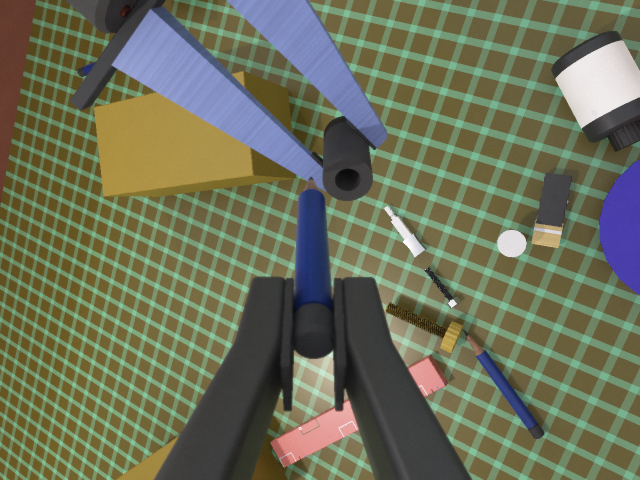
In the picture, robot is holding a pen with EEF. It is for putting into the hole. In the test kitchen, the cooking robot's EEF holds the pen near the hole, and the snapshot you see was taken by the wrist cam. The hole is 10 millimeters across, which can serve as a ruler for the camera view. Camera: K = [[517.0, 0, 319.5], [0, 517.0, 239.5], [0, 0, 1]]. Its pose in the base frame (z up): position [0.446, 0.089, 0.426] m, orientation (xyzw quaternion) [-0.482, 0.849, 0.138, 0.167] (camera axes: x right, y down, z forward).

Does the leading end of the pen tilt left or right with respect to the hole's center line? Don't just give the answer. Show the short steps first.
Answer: Leading end at (311, 177)
50 mm back along its center line: (312, 239)
If it were straight, that would be at (306, 262)
The difference has a component of 6.3 px right
At about 3.35 px/mm, that's 6.3 / 3.35 = 1.9 mm
Its tail end leans asin(1.9 / 50) = 2° that way, so its leading end points left
Answer: Left
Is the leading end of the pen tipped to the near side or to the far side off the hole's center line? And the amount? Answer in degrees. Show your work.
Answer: Leading end at (311, 177)
50 mm back along its center line: (312, 239)
If it were straight, that would be at (306, 262)
The difference has a component of 21.2 px to the near side
At about 2.62 px/mm, that's 21.2 / 2.62 = 8.1 mm
Its tail end leans asin(8.1 / 50) = 9° that way, so its leading end points to the far side
Answer: Far side, 9°
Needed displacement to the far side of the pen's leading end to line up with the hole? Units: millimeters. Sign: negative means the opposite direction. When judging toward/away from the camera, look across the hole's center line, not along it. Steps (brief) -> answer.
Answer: Leading end at (311, 177), hole at (347, 179)
Gap along the axis ≈ 2.4 mm
Pushed straight in, it lands at (311, 174)
Its miss has a component of 5.4 px to the near side
Scale that way ≈ 2.26 px/mm
Offset = 5.4 / 2.26 = 2.4 mm
Answer: 2.4
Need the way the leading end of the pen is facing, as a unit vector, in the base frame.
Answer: [0.55, 0.13, -0.82]
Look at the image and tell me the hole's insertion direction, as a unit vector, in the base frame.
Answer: [0.64, 0.00, -0.77]
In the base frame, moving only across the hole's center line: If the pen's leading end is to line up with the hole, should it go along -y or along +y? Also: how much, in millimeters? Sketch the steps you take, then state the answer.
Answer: Move right ≈ 14.0 mm, along [-0.48, -0.78, -0.40]
Move to the far side ≈ 2.4 mm, along [-0.60, 0.63, -0.50]
y: 14.0 × -0.78 + 2.4 × 0.63 = -9.4 mm
Answer: -y, 9.4 mm
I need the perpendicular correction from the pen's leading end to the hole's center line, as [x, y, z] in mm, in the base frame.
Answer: [-8.2, -9.4, -6.8]
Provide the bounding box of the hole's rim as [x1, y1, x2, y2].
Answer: [334, 168, 360, 190]
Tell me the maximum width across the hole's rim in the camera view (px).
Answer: 26 px
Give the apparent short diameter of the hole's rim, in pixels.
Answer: 22 px
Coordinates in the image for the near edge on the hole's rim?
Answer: (348, 168)
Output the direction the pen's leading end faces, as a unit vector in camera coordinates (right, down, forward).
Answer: [-0.02, -0.47, 0.88]
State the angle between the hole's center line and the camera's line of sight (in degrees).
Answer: 31°
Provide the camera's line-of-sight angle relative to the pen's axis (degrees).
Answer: 21°
